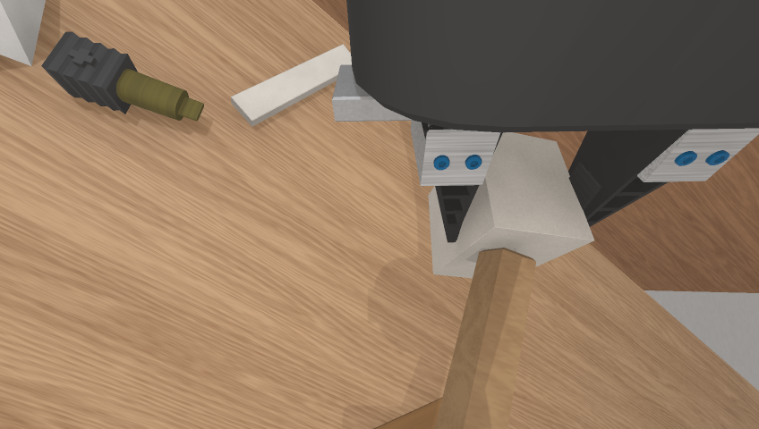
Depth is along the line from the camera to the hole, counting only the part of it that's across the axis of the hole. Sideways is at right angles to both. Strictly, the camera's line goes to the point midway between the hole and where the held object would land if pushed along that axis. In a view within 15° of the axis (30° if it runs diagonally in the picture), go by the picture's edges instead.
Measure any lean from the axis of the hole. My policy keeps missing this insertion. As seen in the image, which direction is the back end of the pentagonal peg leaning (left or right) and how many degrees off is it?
Left, 20 degrees
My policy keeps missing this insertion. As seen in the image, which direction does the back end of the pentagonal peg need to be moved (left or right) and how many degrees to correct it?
Right, 20 degrees
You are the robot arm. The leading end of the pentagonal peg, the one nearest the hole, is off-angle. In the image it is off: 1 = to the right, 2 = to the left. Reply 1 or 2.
1
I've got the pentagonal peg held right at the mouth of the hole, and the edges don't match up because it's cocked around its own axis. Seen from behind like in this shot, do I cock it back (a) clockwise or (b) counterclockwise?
b
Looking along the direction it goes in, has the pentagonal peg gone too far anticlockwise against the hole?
No
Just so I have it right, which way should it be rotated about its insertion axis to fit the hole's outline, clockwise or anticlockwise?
Anticlockwise
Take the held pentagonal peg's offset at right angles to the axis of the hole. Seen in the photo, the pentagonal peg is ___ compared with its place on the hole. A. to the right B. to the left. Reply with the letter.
A
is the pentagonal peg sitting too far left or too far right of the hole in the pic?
too far right
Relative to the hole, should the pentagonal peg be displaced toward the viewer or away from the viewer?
Away from the viewer
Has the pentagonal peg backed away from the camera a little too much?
No
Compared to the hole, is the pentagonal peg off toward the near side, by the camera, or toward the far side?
Toward the near side, 6.7 mm.
